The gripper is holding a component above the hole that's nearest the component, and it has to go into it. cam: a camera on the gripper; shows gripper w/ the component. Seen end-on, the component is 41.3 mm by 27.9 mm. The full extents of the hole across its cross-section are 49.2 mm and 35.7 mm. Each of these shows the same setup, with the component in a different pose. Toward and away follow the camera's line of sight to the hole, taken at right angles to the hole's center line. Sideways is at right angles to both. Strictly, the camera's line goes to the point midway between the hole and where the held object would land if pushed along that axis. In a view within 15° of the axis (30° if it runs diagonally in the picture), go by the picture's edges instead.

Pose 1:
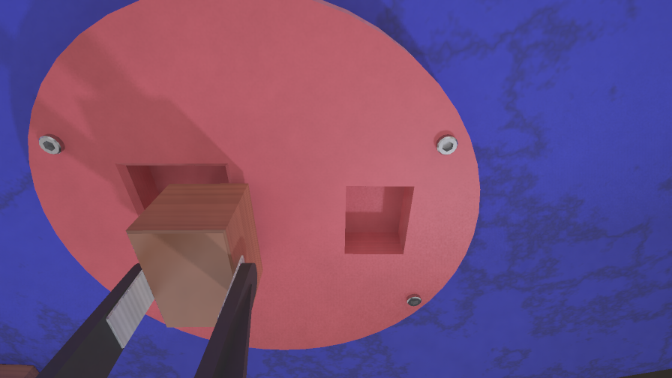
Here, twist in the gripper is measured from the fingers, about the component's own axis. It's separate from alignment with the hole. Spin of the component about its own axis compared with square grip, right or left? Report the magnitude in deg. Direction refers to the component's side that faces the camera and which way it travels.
0°
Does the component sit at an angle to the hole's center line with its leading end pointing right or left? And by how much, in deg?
right, 2°
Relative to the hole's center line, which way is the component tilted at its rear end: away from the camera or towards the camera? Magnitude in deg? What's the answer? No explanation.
towards, 3°
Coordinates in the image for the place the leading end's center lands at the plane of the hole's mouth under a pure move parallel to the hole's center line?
(223, 223)
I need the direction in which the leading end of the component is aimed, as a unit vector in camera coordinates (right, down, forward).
[0.00, -0.50, 0.87]
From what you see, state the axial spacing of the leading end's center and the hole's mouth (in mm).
4 mm

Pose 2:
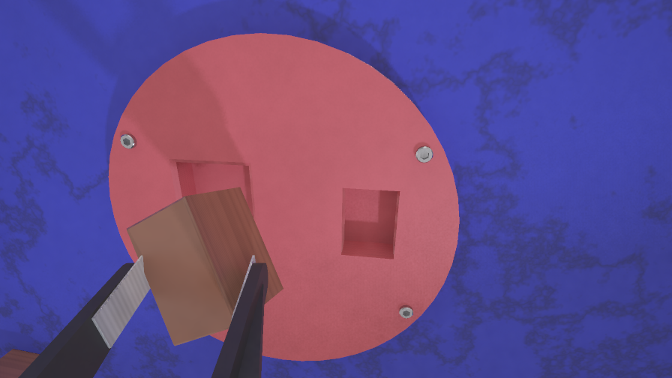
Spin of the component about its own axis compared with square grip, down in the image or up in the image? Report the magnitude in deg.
up, 25°
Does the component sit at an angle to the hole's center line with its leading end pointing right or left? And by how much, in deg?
right, 18°
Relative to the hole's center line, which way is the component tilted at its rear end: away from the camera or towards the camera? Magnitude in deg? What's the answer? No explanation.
towards, 1°
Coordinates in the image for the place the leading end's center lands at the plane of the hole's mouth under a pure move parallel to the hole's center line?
(261, 216)
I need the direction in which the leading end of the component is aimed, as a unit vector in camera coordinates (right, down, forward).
[0.33, -0.11, 0.94]
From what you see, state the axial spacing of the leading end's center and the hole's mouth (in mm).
29 mm

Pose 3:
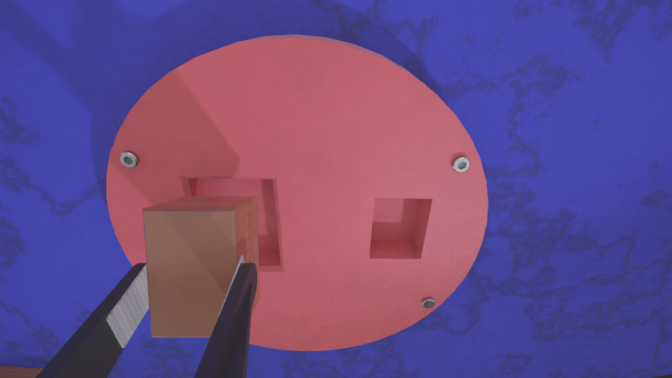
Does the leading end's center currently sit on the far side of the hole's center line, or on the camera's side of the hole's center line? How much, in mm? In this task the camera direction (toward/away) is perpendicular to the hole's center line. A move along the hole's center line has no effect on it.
camera's side, 4 mm
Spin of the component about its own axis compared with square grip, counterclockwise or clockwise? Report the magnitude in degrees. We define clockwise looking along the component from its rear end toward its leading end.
0°
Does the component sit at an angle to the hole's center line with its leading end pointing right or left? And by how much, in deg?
right, 11°
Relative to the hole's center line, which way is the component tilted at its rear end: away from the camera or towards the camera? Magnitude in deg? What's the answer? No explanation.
towards, 21°
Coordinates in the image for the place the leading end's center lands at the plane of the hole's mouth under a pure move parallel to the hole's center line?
(236, 220)
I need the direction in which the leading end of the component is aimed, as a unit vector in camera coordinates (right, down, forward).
[0.01, -0.12, 0.99]
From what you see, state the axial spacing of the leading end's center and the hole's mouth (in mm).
19 mm

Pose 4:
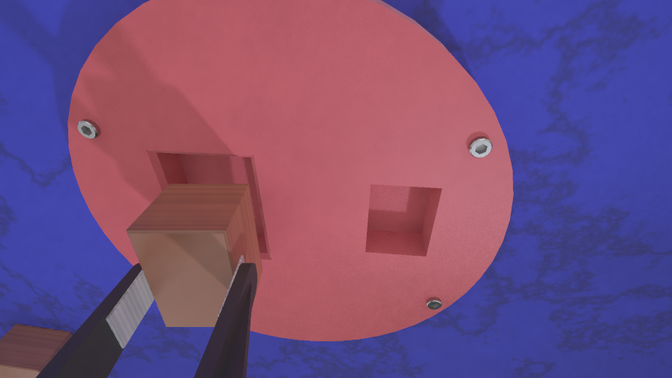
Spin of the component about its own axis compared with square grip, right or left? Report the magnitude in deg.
0°
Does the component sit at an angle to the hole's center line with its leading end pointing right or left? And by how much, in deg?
left, 2°
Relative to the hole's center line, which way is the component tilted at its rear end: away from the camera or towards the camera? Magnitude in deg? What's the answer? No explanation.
towards, 7°
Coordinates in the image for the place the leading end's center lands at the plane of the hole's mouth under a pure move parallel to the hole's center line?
(228, 216)
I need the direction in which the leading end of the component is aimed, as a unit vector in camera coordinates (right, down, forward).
[0.00, -0.50, 0.87]
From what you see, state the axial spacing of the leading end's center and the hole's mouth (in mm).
8 mm

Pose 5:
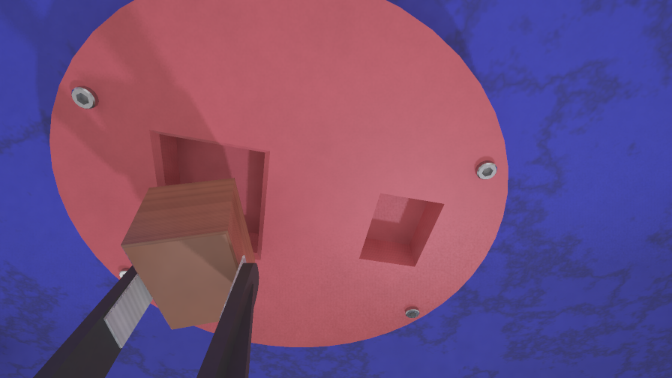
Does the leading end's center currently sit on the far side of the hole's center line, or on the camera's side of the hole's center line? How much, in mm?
far side, 7 mm
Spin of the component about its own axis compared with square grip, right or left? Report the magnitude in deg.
left, 1°
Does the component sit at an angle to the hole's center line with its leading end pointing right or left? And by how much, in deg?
left, 11°
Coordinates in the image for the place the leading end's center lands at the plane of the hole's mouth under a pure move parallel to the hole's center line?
(212, 218)
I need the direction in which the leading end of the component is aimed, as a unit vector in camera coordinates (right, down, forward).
[-0.18, -0.58, 0.79]
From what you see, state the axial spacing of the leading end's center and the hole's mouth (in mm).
4 mm

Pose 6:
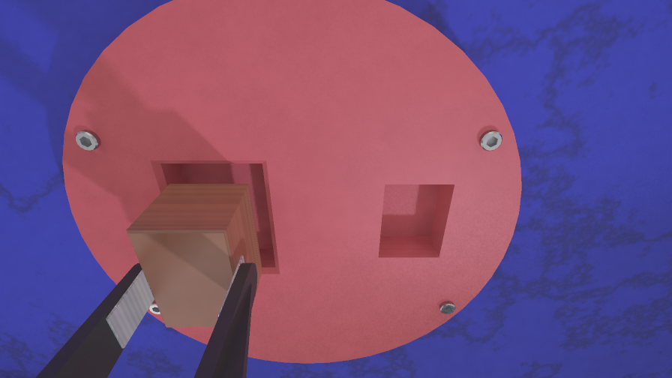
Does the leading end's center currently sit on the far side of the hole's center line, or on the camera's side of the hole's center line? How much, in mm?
far side, 2 mm
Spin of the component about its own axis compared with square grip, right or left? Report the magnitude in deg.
0°
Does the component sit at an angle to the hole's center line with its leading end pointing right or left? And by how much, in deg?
0°
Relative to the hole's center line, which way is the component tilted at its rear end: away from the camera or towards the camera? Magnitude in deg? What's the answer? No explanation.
0°
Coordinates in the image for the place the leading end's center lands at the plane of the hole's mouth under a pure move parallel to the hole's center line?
(221, 228)
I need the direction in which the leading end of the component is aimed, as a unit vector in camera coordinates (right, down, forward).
[0.00, -0.50, 0.87]
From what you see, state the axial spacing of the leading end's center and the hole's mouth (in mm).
1 mm

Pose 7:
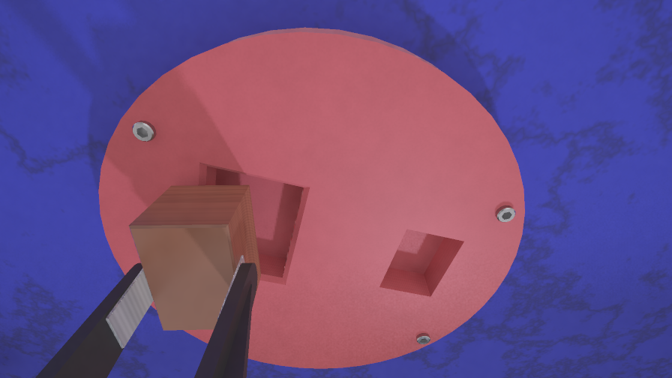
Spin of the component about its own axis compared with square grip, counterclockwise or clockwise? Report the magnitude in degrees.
0°
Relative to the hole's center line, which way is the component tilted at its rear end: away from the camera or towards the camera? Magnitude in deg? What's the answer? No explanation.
towards, 6°
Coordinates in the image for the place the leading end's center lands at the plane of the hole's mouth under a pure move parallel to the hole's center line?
(222, 227)
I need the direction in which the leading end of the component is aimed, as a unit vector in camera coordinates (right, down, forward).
[-0.02, -0.43, 0.90]
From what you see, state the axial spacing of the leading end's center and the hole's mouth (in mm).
4 mm

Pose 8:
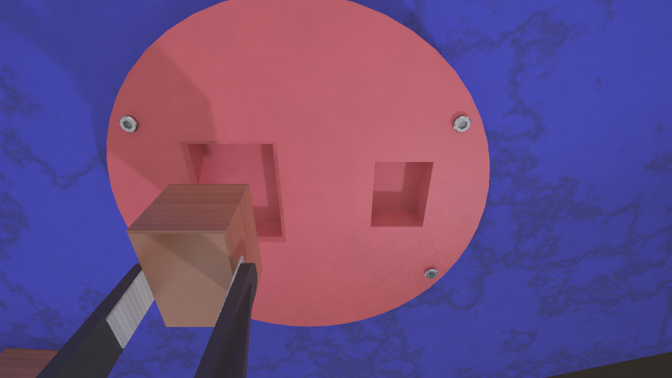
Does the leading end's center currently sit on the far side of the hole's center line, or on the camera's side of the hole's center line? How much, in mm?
0 mm
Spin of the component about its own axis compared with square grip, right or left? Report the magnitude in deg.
0°
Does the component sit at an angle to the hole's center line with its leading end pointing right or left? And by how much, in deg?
0°
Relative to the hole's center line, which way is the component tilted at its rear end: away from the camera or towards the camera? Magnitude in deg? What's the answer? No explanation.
0°
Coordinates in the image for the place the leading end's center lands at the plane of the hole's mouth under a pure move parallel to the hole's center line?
(237, 196)
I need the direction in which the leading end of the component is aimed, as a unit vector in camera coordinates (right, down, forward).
[0.00, -0.50, 0.87]
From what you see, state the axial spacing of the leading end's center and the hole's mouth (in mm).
25 mm
